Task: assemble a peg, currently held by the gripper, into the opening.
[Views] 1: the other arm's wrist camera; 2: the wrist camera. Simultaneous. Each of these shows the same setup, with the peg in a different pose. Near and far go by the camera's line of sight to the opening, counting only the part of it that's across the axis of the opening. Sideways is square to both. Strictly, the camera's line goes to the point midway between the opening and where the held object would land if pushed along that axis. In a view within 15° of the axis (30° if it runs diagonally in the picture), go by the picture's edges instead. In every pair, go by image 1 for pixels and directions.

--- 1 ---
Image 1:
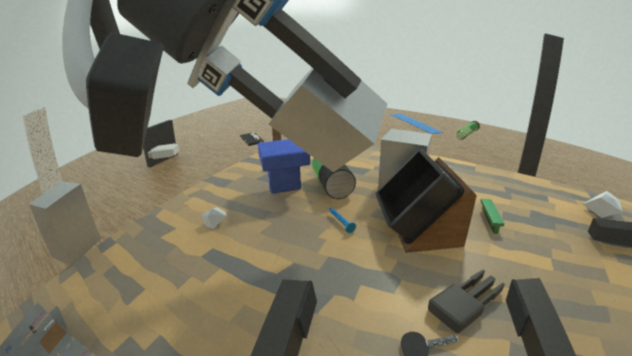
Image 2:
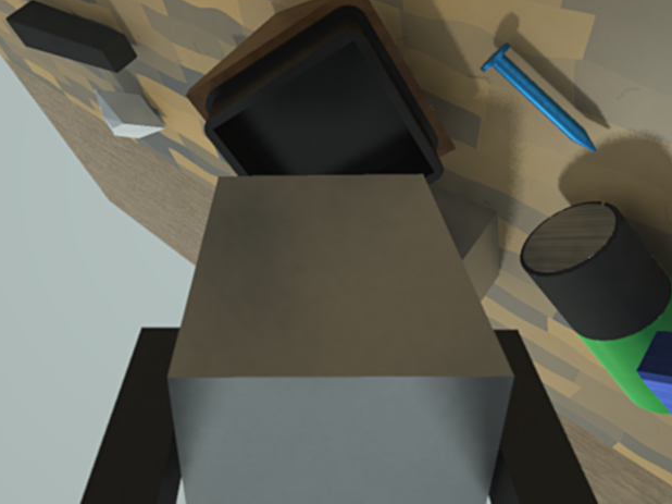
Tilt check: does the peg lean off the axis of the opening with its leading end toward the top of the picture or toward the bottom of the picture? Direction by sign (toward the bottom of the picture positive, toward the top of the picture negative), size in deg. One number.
-2
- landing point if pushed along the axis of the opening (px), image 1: x=409, y=180

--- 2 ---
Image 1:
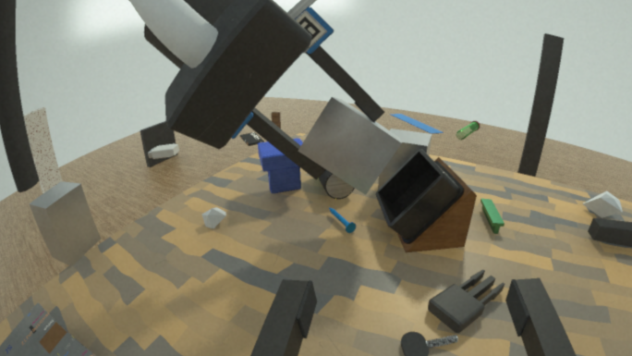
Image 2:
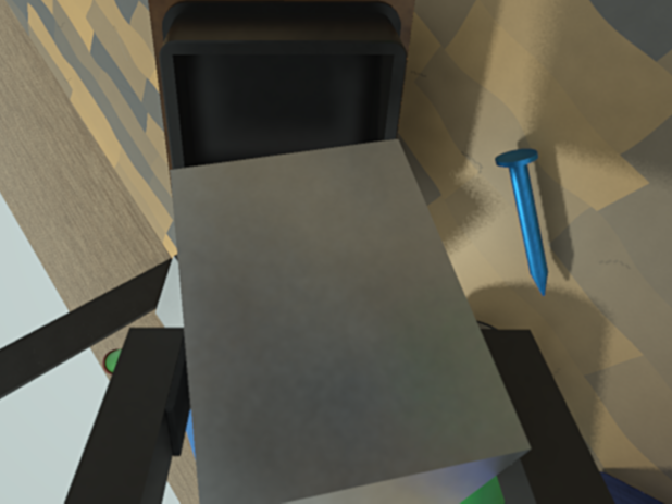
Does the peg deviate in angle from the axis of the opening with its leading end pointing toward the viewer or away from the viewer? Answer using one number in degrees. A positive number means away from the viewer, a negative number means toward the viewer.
-19
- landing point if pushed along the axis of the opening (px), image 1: x=404, y=182

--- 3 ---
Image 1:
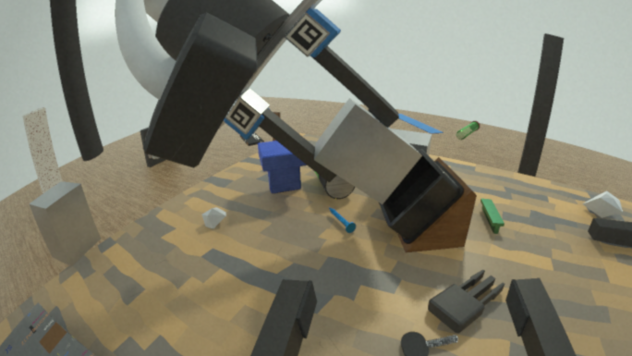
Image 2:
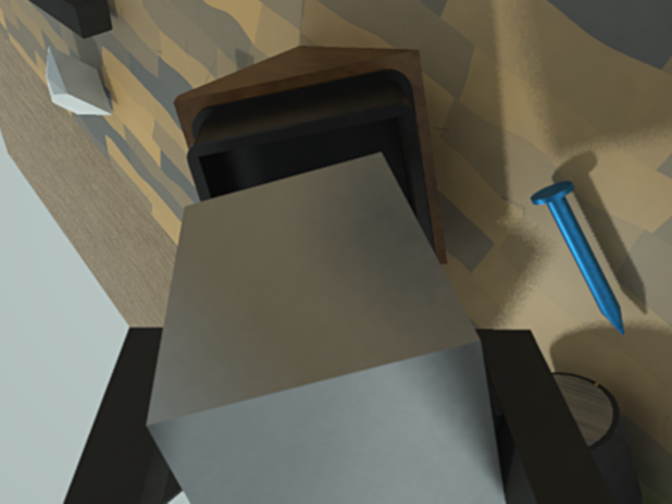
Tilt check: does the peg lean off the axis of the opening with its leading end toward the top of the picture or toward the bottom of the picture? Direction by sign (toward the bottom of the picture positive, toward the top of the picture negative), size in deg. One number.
-5
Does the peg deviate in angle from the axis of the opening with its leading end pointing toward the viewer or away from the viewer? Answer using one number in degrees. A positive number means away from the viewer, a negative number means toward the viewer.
-4
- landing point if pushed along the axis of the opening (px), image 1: x=408, y=182

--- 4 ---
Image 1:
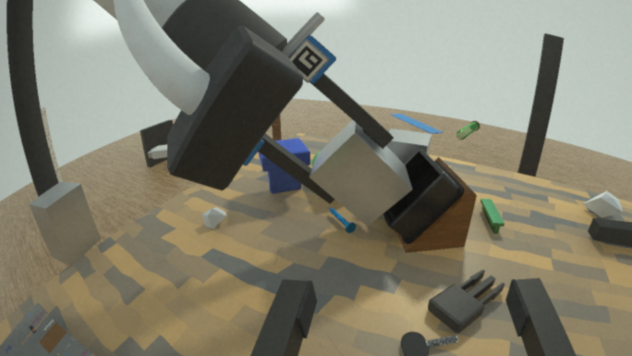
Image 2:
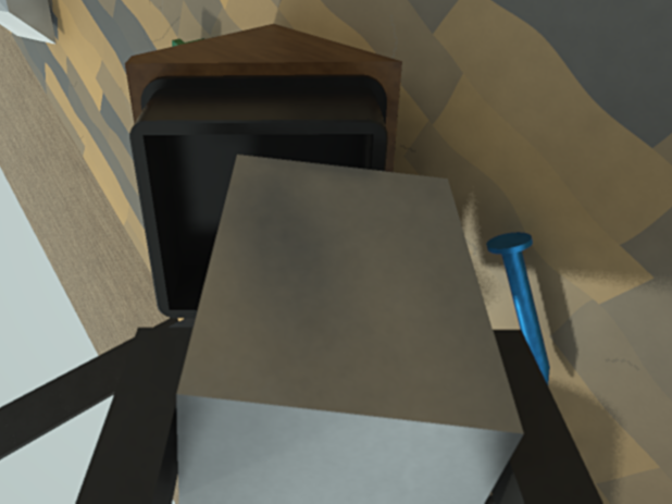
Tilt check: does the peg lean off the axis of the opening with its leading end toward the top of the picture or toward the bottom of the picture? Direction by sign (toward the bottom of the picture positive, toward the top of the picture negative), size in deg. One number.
3
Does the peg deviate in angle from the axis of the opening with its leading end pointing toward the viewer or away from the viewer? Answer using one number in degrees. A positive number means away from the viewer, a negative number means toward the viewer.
-4
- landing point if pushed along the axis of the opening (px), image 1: x=391, y=197

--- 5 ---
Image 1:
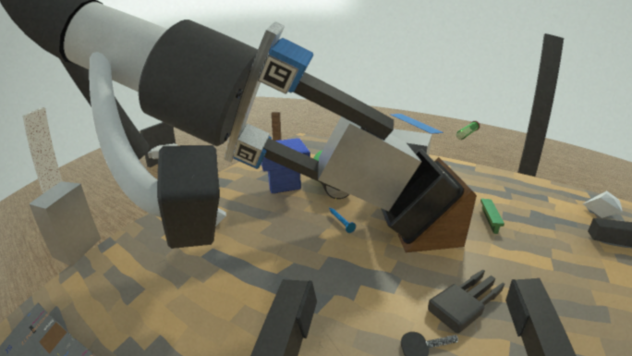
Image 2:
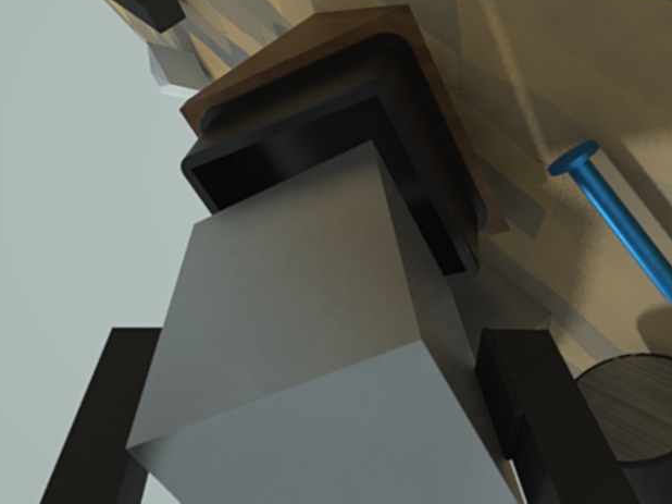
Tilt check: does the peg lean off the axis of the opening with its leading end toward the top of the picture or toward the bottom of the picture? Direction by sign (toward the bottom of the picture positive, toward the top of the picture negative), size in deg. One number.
-13
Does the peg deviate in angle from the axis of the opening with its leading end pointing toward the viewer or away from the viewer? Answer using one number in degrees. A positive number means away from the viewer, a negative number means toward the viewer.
-3
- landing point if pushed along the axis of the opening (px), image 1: x=405, y=181

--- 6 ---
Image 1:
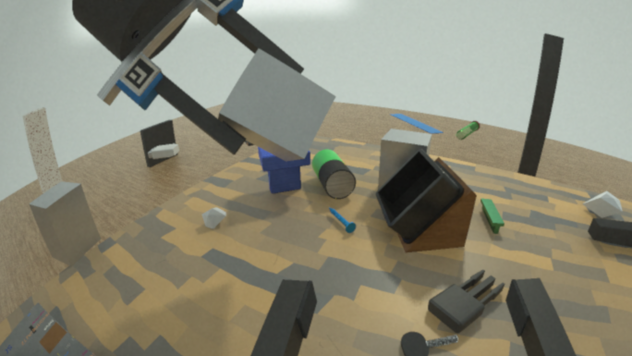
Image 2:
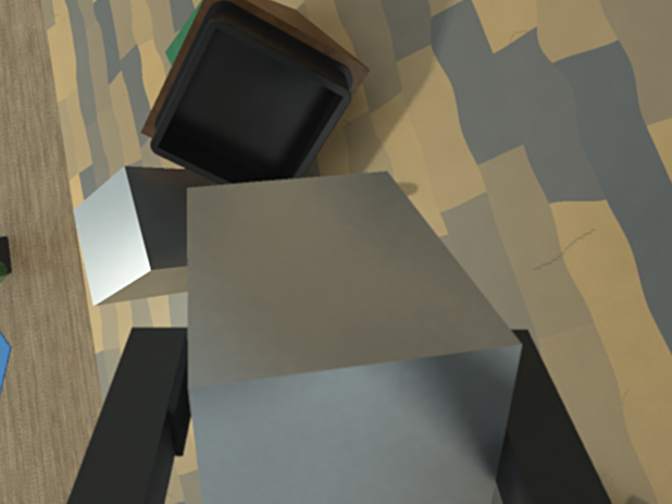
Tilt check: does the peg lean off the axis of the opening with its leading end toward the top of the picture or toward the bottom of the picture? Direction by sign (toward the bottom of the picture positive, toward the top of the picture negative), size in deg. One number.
-8
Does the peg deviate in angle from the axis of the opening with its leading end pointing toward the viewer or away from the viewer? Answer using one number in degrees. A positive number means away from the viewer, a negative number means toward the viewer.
5
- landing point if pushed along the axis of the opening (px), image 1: x=394, y=200
